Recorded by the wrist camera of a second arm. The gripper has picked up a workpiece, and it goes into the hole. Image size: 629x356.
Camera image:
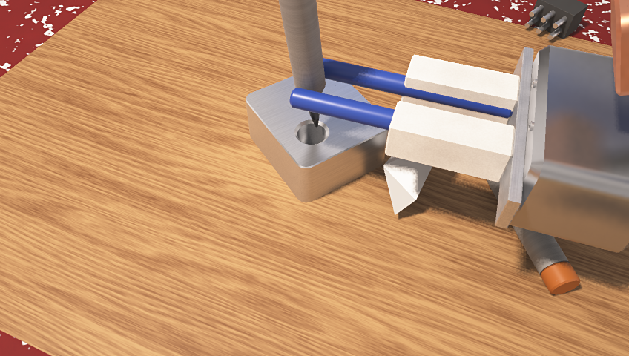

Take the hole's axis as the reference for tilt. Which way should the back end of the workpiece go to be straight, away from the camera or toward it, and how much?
Away from the camera, 7 degrees.
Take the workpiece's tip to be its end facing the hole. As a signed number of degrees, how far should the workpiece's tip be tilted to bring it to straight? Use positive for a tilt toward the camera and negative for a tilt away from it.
+7°
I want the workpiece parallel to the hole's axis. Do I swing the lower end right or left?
left
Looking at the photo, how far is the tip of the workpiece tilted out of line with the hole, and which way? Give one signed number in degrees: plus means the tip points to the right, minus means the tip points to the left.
6°
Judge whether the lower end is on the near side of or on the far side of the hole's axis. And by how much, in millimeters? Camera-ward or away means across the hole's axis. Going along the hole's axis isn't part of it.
3 mm to the far side
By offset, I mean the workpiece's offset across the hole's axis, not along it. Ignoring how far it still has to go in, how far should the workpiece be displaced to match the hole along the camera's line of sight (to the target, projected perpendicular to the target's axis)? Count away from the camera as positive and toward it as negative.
-3 mm
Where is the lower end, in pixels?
x=316, y=126
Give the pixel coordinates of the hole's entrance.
x=311, y=131
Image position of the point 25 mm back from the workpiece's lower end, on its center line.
x=312, y=101
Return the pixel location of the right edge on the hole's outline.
x=326, y=132
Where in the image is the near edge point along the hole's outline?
x=311, y=142
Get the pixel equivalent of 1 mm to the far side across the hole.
1.1
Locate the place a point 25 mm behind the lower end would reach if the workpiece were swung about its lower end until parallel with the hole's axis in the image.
x=317, y=98
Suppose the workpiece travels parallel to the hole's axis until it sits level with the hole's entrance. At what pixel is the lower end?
x=316, y=129
